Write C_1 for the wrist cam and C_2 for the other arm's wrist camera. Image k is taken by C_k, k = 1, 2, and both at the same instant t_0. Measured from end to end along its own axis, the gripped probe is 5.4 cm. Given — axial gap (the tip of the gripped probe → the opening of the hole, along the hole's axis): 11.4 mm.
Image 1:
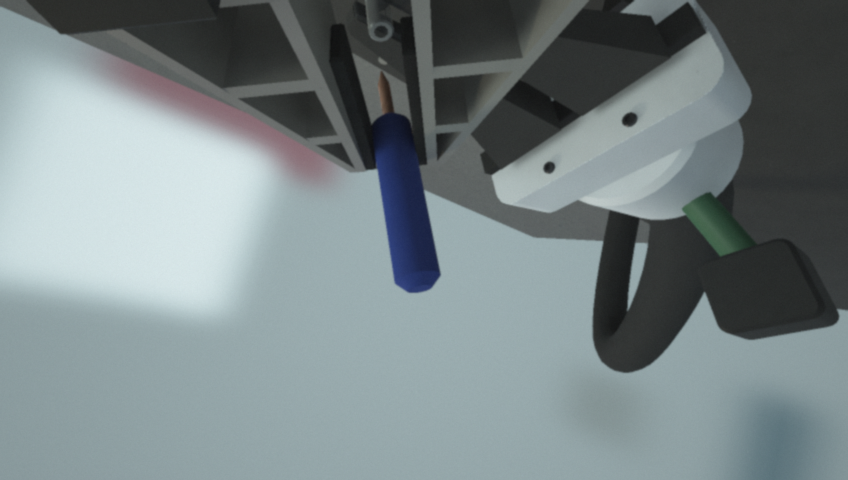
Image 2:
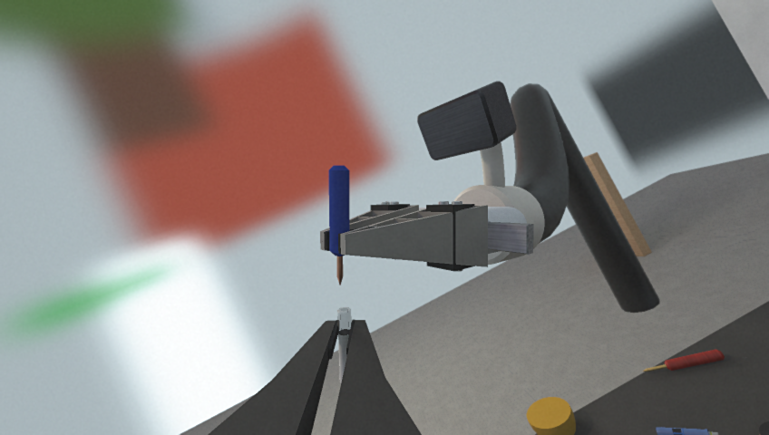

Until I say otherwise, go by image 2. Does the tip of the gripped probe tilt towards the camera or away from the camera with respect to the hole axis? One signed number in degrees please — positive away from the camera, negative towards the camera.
2

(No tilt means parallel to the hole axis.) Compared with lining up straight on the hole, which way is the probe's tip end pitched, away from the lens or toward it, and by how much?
Away from the lens, 2°
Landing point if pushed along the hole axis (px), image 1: [377, 36]
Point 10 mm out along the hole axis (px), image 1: [384, 62]
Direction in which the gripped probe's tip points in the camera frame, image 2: [-0.01, 0.99, 0.17]

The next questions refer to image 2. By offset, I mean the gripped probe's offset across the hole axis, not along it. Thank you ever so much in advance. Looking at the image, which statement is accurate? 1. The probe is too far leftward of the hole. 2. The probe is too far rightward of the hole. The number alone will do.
1
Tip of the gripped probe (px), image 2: [340, 285]
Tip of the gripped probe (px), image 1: [381, 71]
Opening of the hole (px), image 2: [344, 309]
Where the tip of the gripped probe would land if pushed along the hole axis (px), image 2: [340, 309]
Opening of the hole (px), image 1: [381, 31]
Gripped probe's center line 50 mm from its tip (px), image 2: [339, 173]
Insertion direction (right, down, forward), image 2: [0.01, 0.99, 0.13]
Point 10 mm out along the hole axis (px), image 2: [343, 288]
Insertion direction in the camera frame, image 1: [-0.13, -0.92, 0.37]
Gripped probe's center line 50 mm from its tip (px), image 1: [416, 271]

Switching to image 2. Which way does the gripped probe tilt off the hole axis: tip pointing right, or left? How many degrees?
Left, 1 deg

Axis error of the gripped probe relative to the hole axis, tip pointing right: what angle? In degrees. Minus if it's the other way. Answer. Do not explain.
-1

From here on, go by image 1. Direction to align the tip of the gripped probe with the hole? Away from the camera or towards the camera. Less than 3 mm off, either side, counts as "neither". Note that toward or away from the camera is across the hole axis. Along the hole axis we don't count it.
neither

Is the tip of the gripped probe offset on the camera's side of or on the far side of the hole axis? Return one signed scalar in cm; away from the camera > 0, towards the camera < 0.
0.11
